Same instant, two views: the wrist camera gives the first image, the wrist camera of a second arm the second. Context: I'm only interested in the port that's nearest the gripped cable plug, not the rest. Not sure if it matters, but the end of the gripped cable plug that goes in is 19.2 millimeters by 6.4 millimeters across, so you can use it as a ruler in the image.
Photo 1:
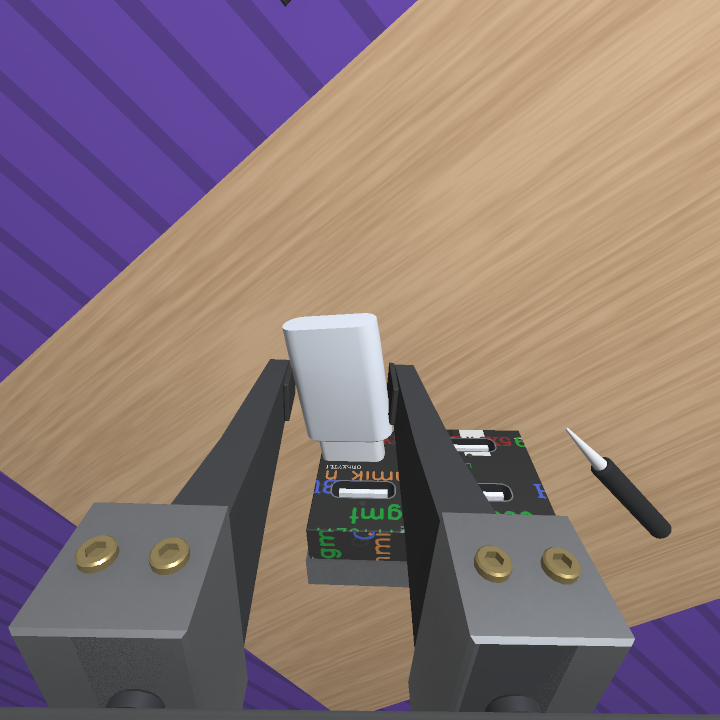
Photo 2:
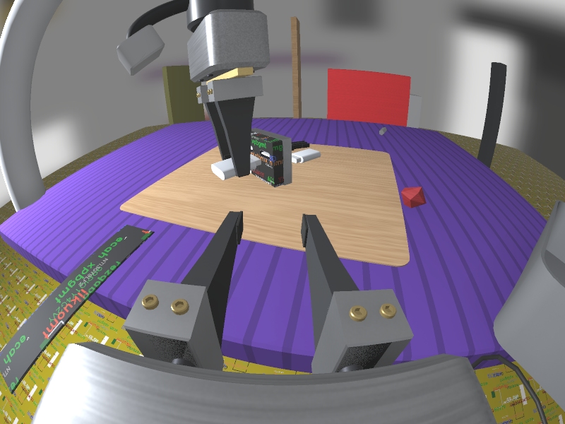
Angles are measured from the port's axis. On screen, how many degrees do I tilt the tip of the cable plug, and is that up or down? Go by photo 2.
2.6°, down
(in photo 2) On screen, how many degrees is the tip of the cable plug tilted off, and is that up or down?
2.6°, up
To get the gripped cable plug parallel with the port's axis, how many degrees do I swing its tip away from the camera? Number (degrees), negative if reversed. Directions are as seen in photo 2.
-6.4
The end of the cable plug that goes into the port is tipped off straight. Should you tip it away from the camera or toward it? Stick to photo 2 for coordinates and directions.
toward
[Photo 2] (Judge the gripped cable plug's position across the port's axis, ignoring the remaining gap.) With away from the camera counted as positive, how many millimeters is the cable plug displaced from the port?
-2.1 mm
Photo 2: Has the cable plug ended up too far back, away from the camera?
No
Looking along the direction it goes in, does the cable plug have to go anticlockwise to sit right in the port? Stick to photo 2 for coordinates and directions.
Yes
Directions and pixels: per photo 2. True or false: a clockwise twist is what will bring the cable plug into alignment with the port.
False
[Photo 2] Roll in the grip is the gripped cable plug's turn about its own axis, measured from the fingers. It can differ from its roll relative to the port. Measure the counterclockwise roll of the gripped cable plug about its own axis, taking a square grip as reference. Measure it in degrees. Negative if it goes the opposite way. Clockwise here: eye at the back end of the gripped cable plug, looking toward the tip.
-12.5
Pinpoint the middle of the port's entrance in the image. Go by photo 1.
(363, 489)
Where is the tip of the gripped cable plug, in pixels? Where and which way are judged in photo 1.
(353, 455)
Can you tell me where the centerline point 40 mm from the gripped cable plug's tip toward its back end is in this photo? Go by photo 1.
(331, 336)
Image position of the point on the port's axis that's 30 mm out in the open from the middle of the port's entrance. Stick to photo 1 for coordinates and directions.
(361, 410)
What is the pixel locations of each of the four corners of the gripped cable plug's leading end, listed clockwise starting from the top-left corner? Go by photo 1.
(326, 447), (386, 448), (382, 462), (321, 461)
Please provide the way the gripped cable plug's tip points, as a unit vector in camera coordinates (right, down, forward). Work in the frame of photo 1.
[0.14, 0.88, 0.45]
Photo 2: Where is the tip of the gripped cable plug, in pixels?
(255, 159)
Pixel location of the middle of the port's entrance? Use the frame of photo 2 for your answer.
(264, 154)
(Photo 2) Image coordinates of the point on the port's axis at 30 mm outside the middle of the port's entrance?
(239, 161)
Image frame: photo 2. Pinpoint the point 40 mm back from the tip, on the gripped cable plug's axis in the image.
(221, 170)
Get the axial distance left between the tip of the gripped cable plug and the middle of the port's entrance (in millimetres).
12.7 mm
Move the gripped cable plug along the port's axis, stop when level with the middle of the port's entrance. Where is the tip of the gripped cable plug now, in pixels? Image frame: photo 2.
(266, 156)
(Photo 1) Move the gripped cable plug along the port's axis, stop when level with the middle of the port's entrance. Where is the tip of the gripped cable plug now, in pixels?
(354, 486)
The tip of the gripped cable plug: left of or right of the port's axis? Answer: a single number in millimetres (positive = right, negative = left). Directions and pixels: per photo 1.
-2.6
